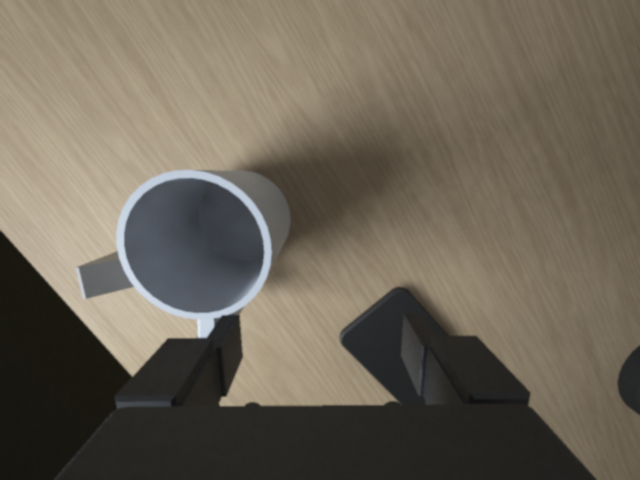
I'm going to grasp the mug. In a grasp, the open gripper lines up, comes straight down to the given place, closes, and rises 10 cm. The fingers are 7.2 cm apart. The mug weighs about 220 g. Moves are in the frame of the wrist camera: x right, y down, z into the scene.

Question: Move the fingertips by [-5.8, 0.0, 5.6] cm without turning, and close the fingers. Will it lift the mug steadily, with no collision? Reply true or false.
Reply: true

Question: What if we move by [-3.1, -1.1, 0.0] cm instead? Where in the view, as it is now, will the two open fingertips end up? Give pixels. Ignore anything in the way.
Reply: [172, 311] and [332, 310]

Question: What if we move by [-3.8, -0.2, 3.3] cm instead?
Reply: [190, 314] and [318, 312]

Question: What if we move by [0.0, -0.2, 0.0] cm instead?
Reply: [241, 330] and [402, 329]

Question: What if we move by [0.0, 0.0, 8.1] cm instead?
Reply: [271, 299] and [370, 298]
